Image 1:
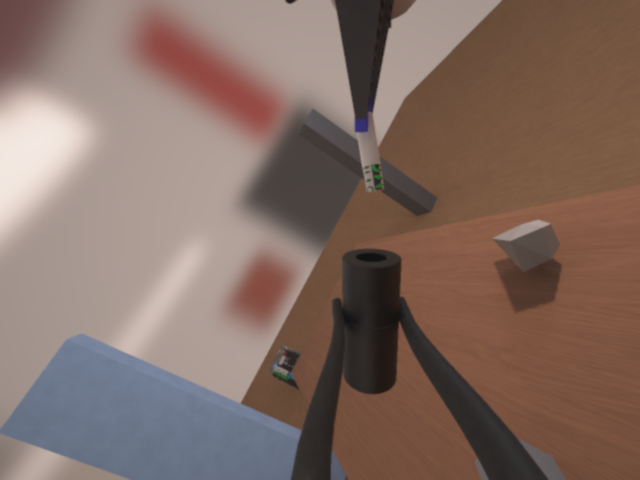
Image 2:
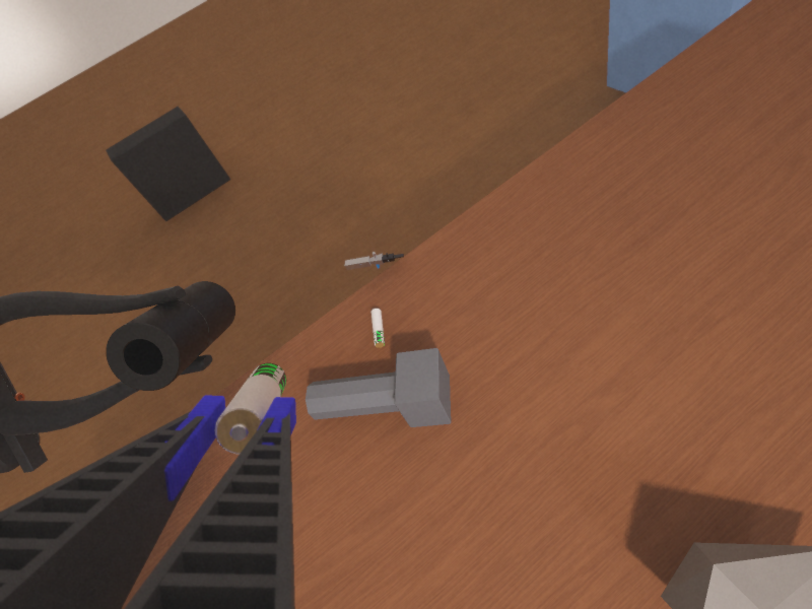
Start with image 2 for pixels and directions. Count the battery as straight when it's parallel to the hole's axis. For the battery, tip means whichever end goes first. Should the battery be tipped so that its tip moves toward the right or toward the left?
Its tip should move toward the right.
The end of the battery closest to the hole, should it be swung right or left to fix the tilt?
It should be swung right.
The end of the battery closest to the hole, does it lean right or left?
It leans left.
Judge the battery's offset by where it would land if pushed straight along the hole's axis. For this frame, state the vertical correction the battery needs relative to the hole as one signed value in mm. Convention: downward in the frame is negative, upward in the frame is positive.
-3 mm
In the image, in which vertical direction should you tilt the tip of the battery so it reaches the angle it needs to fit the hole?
Up
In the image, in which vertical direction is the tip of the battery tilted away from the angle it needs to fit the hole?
Down
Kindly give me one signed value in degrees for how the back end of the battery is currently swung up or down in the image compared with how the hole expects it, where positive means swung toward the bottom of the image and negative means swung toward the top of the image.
-10°
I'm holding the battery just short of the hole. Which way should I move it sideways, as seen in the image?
Left.
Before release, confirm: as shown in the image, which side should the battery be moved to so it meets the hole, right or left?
Left
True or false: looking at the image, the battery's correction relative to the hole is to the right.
False
